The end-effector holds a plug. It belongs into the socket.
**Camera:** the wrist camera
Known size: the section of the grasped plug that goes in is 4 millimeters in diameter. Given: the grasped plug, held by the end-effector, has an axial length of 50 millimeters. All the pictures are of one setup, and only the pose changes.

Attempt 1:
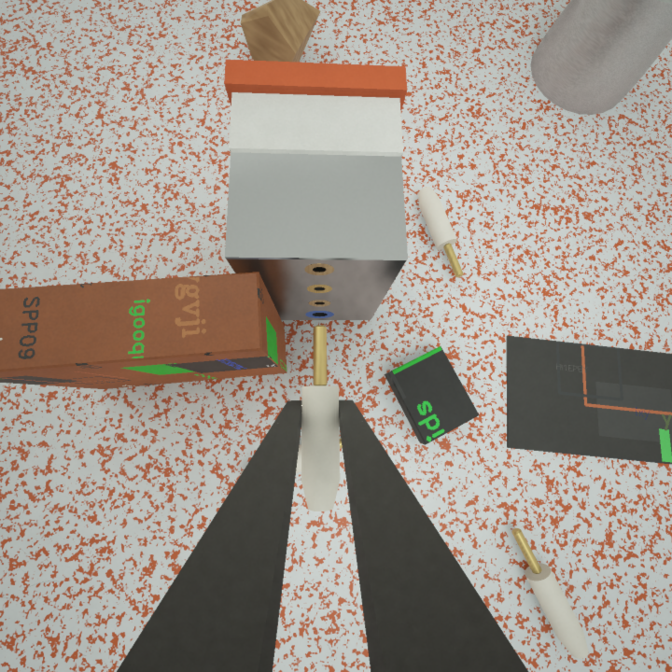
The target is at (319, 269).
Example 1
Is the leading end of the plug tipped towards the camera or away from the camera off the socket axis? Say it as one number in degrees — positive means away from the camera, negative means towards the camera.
0

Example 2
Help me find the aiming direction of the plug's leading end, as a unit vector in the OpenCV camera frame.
[-0.02, -0.98, 0.20]

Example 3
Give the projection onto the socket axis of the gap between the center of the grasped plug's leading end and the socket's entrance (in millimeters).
17 mm

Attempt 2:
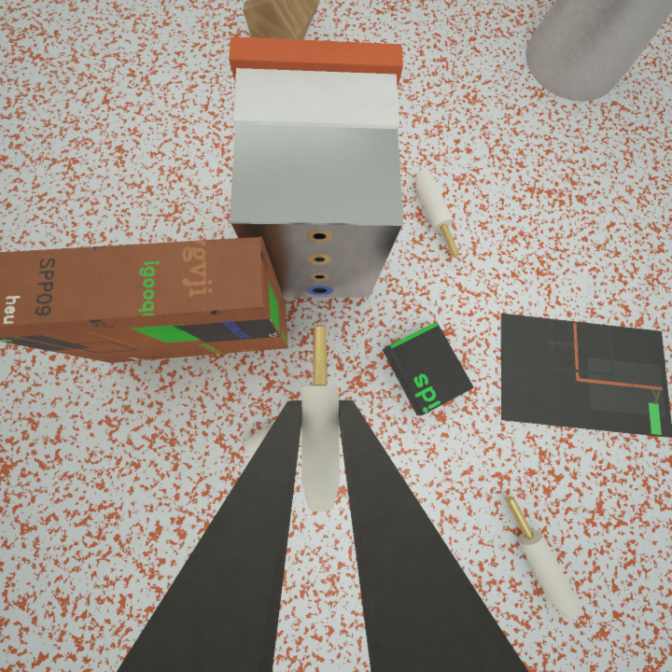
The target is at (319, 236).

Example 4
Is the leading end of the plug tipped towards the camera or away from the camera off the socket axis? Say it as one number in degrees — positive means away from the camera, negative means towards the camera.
0

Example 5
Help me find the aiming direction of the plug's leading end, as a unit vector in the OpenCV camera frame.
[-0.02, -0.98, 0.20]

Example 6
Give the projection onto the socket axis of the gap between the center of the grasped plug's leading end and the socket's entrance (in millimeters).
29 mm

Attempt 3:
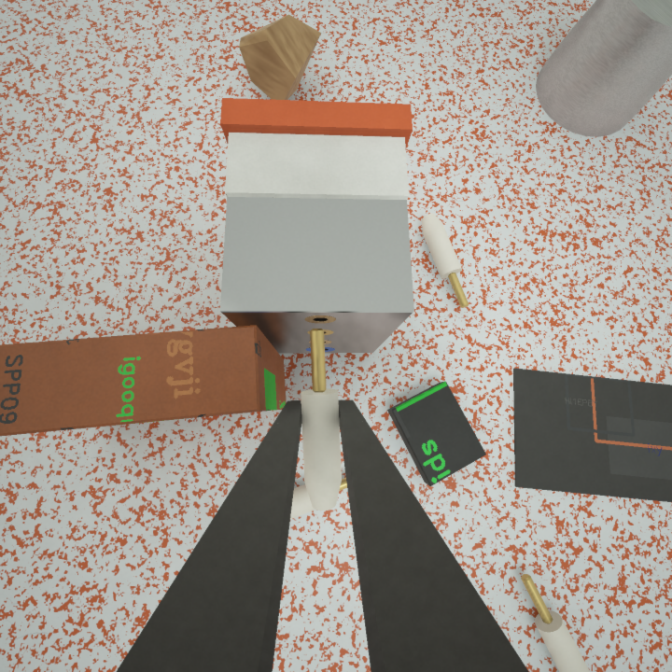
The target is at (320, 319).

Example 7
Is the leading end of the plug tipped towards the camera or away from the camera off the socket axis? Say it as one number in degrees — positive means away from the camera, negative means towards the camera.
-12

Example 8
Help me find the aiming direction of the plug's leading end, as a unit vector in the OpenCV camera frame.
[-0.04, -1.00, 0.00]

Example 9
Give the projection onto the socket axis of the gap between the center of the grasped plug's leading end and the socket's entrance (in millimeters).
3 mm

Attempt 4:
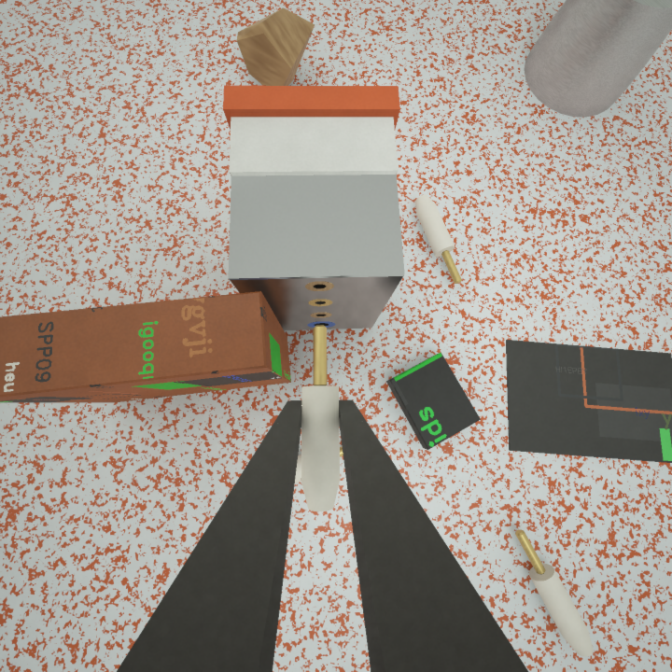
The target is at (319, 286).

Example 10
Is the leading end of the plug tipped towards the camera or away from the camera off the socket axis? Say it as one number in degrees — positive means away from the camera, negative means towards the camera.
0

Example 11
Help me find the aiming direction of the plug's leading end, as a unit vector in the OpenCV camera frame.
[-0.02, -0.98, 0.20]

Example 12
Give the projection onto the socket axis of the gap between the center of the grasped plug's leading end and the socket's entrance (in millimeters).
13 mm

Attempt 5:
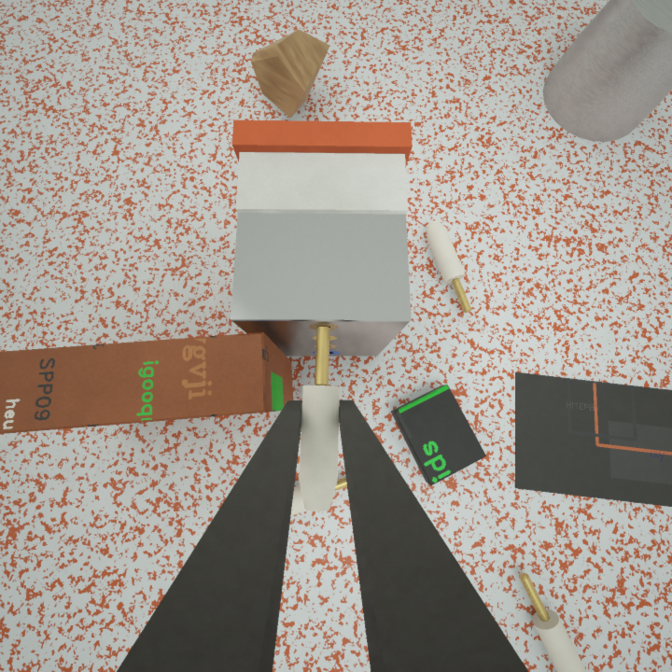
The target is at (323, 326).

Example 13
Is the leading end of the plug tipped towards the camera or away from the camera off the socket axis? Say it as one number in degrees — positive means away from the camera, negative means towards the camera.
0

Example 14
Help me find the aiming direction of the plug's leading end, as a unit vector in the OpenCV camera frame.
[0.02, -0.98, 0.21]

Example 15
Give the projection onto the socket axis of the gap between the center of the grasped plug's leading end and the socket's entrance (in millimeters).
0 mm

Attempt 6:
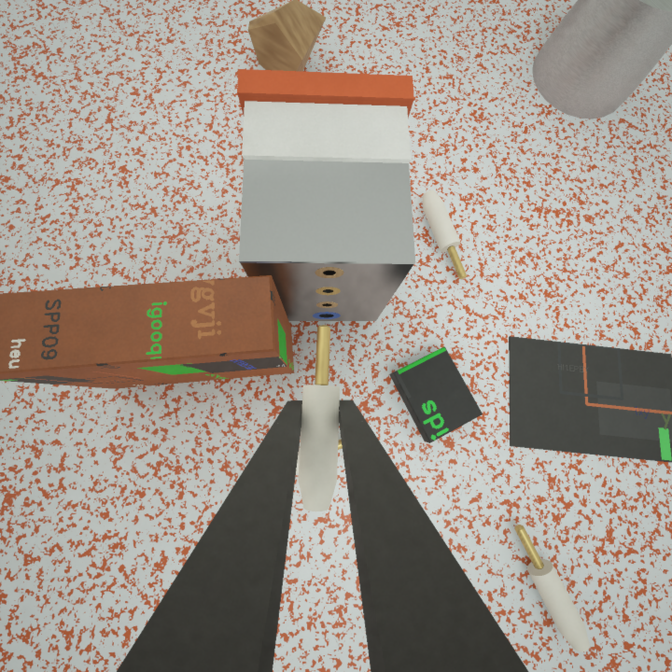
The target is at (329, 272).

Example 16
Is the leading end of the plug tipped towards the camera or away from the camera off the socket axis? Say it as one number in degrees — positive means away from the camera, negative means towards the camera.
1

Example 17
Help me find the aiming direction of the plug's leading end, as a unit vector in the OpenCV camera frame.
[0.03, -0.98, 0.22]

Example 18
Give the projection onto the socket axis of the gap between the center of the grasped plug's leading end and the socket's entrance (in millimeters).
17 mm

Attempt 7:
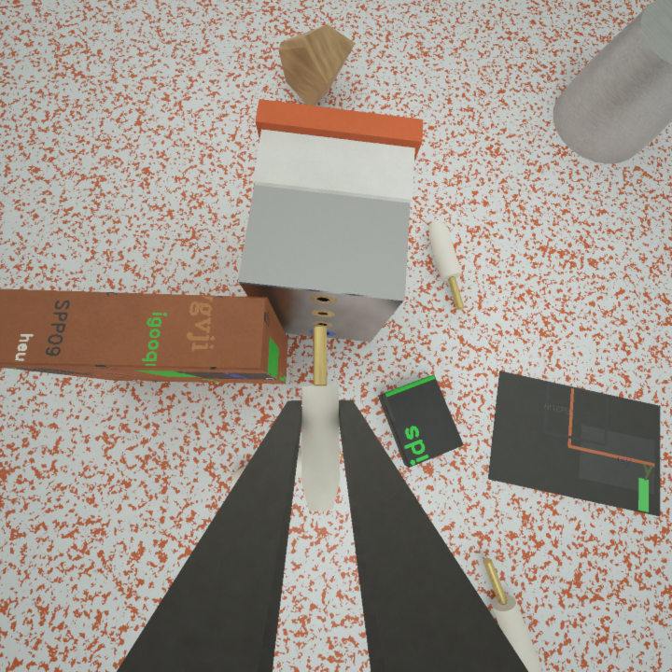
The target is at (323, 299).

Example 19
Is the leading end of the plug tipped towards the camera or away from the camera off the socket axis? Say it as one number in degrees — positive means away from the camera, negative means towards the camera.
0

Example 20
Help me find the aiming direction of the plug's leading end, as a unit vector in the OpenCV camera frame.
[-0.02, -0.98, 0.20]

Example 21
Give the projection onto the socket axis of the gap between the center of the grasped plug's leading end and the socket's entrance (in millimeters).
11 mm

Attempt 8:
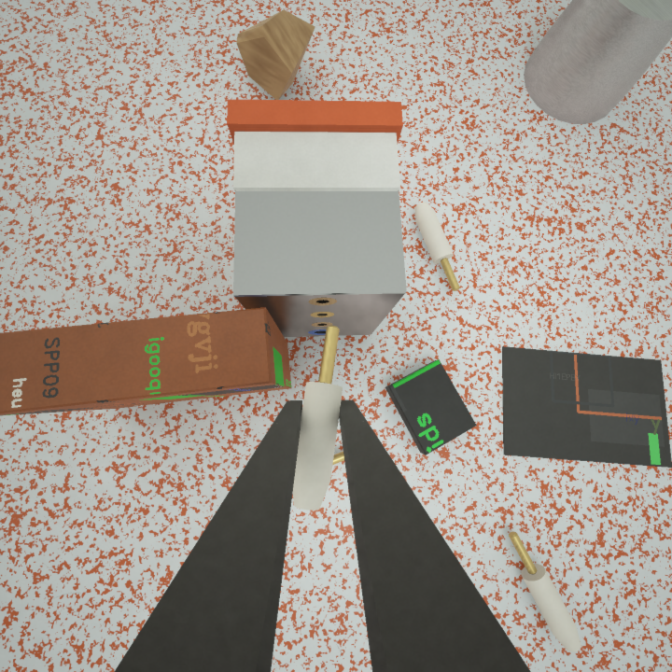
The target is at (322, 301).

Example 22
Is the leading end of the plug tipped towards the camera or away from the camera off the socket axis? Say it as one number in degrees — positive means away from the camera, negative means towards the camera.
6

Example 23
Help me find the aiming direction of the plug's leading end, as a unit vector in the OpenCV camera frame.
[0.13, -0.95, 0.28]

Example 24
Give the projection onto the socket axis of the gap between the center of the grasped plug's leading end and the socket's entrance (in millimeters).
9 mm
